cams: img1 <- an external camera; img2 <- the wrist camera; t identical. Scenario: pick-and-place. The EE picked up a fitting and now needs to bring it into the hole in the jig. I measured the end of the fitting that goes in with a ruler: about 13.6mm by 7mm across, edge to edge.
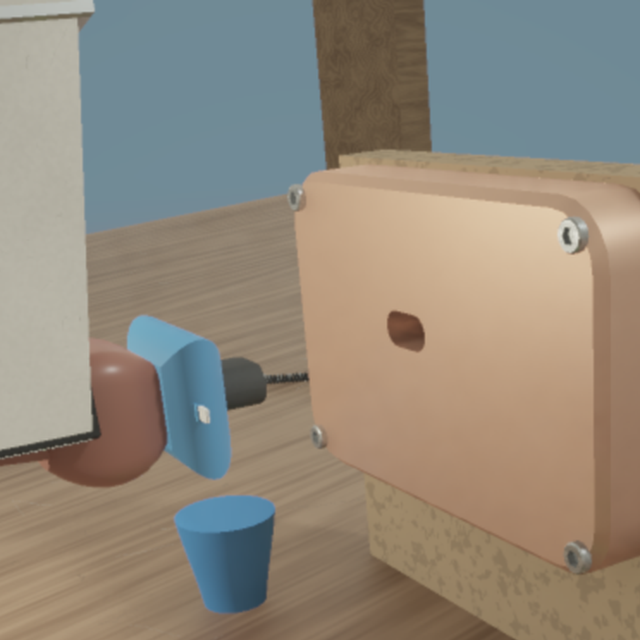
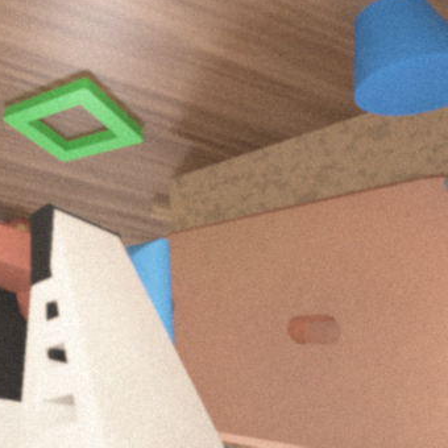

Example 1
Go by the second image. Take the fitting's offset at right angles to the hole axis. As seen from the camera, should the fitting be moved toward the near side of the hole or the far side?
near
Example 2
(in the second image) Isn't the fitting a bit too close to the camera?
No
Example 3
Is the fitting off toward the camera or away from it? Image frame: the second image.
away
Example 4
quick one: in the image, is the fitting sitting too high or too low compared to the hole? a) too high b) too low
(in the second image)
b
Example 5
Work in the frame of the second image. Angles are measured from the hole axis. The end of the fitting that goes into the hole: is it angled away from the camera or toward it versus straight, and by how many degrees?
Away from the camera, 3.5°
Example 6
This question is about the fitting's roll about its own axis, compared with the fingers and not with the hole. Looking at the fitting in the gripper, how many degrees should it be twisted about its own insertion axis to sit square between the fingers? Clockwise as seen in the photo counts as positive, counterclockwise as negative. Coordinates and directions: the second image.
-10.8°
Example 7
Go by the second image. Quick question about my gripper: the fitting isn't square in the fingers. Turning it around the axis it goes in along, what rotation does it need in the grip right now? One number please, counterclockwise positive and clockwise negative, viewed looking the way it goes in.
10.8°
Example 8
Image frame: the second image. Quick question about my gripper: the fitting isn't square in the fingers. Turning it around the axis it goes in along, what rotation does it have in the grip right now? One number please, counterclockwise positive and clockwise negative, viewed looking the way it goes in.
-10.8°
